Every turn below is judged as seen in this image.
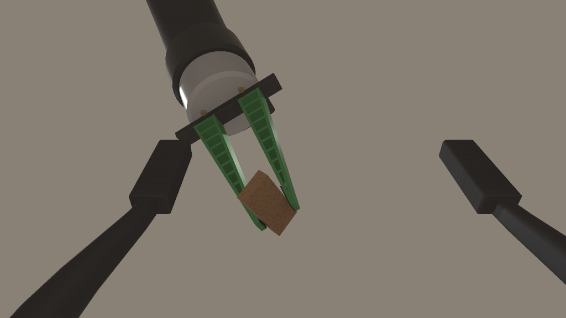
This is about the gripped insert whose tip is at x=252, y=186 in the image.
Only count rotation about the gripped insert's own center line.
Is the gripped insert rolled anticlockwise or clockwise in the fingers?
anticlockwise
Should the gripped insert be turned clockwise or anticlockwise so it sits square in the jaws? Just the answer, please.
clockwise
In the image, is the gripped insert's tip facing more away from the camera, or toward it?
toward
